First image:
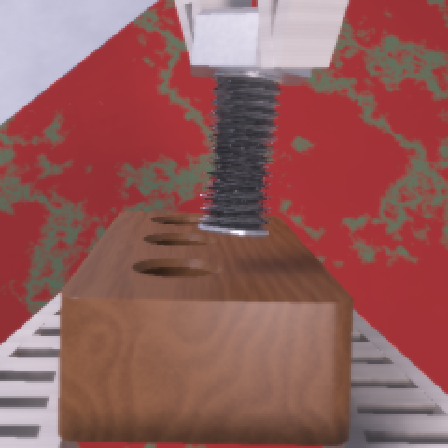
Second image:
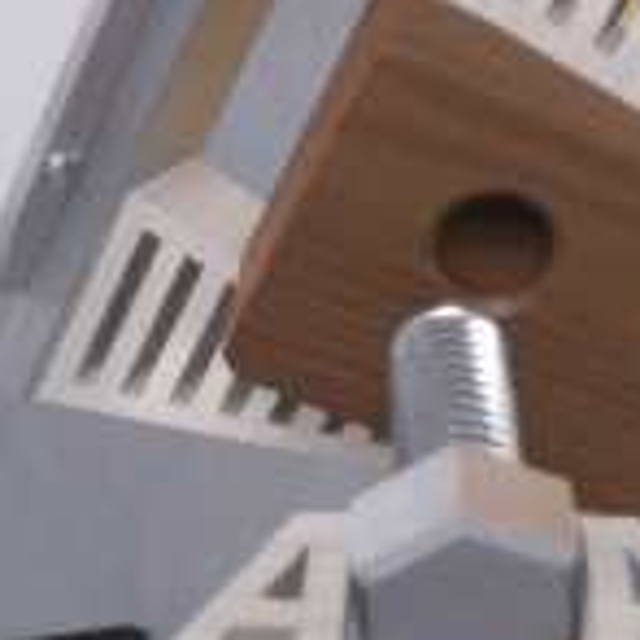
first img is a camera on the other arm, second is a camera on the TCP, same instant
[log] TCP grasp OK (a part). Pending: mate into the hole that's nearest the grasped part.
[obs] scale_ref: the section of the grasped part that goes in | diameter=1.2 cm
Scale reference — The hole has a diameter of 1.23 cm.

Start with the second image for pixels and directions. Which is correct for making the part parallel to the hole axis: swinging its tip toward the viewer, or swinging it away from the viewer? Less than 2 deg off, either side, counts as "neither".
away

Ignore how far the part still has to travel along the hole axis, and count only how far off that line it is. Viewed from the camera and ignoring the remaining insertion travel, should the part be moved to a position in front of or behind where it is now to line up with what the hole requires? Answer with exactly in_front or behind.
in_front

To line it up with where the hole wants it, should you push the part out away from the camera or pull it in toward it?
Pull in

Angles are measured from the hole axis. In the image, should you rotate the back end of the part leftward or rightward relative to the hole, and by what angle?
Leftward, 1.7°

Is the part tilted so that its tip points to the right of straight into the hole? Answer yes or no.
no
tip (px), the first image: [233, 232]
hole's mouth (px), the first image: [176, 267]
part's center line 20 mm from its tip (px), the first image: [244, 109]
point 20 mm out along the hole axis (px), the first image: [179, 144]
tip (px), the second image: [449, 352]
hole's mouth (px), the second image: [494, 253]
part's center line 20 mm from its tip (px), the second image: [460, 492]
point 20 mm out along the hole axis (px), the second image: [503, 362]
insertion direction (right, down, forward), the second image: [-0.03, -0.42, 0.91]
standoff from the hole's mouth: 6 mm
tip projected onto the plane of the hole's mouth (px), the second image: [448, 320]
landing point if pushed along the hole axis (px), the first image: [232, 269]

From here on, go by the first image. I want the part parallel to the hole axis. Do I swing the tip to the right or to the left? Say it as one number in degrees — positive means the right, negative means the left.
+4.2

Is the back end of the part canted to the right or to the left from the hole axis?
right
